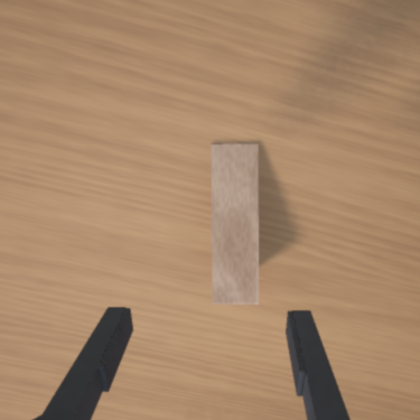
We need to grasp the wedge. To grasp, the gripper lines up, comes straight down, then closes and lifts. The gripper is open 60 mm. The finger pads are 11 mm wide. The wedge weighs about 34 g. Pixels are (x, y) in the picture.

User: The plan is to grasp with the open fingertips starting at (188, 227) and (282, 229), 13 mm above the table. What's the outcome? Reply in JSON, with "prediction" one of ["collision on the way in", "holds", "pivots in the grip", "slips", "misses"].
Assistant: {"prediction": "holds"}
